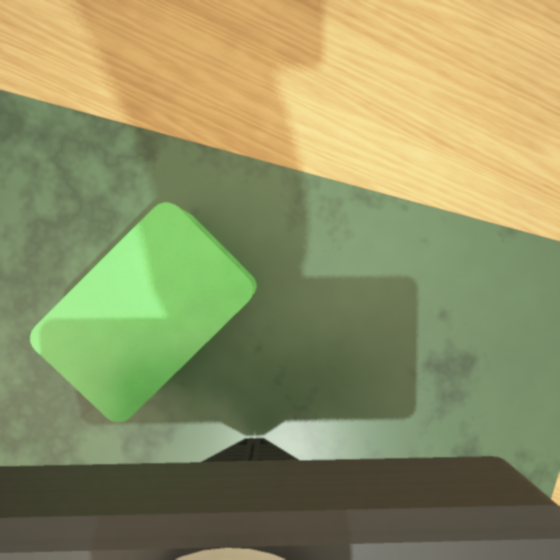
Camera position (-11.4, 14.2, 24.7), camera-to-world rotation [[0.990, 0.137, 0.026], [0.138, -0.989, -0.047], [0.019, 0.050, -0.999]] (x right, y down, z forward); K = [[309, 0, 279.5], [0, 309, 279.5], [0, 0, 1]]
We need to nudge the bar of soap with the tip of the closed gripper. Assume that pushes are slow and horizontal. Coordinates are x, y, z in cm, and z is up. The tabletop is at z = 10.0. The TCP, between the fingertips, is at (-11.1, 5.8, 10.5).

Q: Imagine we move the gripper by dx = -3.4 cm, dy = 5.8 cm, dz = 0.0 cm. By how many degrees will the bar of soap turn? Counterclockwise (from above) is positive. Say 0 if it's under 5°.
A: 10

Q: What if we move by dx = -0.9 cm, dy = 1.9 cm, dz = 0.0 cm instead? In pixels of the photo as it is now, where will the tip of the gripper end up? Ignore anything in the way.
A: (240, 400)

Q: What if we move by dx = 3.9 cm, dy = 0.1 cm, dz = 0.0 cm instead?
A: (337, 452)
